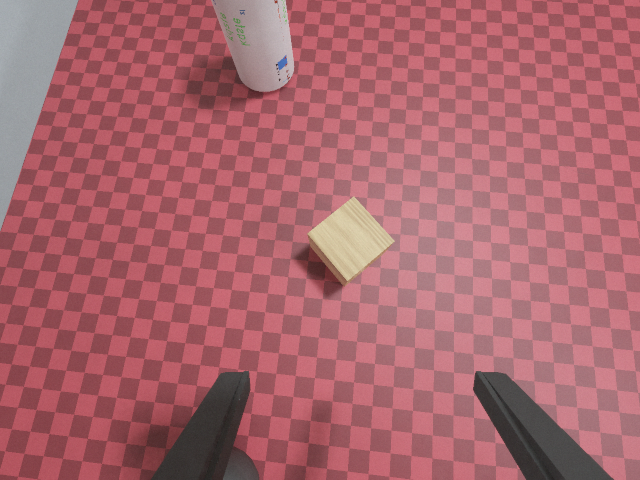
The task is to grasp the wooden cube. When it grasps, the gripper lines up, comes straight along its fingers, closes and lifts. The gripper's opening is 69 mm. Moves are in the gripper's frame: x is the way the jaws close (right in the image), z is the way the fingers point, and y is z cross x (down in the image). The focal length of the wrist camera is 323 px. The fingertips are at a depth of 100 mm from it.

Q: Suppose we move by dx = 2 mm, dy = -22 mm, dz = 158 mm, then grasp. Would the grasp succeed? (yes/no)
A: no
